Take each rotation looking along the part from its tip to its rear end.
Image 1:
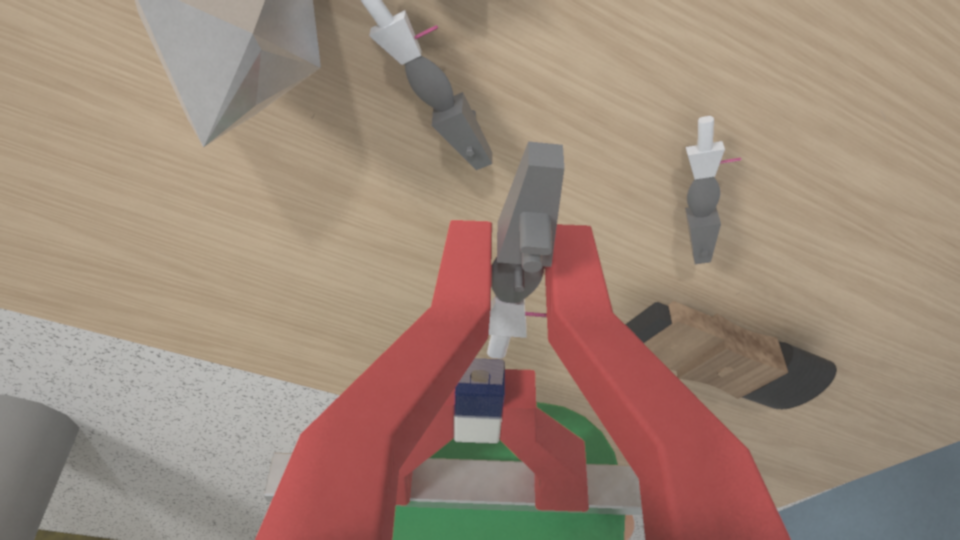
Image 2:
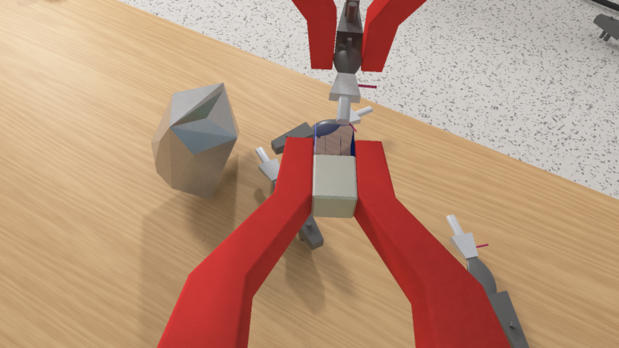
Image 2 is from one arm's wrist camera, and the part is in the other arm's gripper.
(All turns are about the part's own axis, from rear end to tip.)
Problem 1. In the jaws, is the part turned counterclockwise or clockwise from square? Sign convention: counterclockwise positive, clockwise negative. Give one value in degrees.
0
